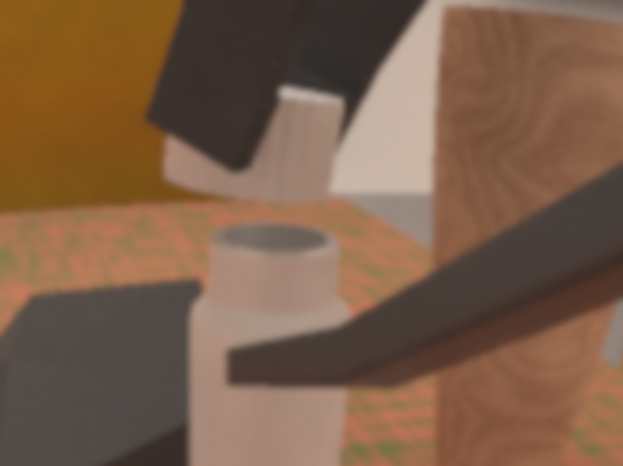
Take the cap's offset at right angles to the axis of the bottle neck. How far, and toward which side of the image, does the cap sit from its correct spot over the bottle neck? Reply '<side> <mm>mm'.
left 5.6mm
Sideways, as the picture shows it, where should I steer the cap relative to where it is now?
Further right
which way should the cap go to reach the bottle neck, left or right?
right
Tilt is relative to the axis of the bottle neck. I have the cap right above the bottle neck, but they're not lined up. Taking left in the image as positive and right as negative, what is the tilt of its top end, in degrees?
-6°
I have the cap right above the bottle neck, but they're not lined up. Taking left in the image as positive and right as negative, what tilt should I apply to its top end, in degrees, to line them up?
6°
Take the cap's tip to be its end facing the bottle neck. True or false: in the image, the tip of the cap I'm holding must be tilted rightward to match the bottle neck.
True
